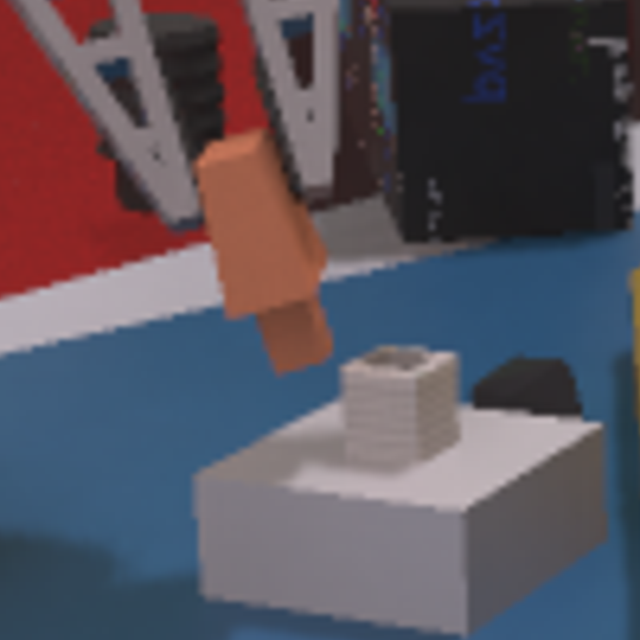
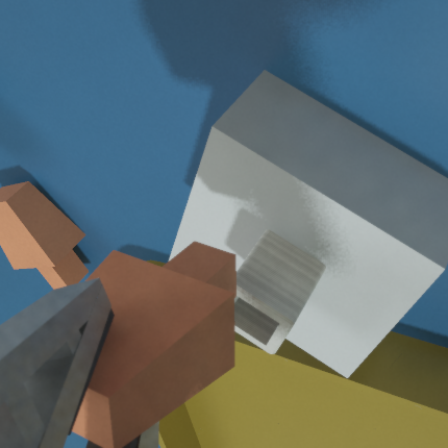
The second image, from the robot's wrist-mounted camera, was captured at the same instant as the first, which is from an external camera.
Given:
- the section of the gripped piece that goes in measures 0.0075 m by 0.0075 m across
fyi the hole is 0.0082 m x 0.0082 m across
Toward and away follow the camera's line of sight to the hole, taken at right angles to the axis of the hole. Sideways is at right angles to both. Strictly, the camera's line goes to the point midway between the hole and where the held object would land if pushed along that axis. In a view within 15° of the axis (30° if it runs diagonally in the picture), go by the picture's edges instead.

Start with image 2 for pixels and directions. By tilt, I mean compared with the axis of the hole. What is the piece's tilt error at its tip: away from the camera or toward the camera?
The tip is off by 12° away from the camera.

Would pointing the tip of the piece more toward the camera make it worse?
No

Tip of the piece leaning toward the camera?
No

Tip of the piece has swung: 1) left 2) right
2

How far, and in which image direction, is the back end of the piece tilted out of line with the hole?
8° to the left

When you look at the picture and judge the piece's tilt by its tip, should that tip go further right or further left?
The tip should go further left.

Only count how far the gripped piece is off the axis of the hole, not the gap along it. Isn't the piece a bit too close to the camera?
Yes

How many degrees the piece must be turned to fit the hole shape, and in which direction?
25° clockwise

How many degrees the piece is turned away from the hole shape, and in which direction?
25° counterclockwise

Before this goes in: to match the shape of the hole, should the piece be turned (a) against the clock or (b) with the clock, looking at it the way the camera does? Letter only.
b

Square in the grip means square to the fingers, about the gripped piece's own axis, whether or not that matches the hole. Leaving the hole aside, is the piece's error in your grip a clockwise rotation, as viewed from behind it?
Yes

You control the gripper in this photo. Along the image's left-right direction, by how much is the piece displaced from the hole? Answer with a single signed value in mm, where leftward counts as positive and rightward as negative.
+9.2 mm

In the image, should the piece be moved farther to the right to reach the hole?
Yes

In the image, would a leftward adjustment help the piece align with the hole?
No
